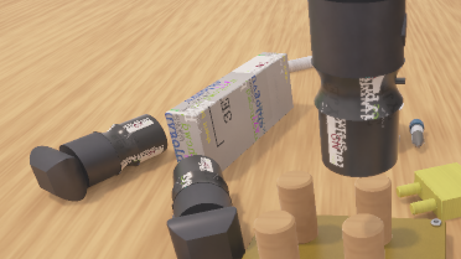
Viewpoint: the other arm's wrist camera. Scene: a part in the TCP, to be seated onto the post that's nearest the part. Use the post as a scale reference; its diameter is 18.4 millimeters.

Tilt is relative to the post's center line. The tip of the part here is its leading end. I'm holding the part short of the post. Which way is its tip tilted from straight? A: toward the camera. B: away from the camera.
B
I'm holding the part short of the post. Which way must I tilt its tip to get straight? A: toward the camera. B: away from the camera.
A
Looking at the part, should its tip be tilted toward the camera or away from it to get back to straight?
toward
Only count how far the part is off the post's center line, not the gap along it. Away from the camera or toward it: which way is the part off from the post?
toward
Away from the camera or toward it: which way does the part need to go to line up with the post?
away
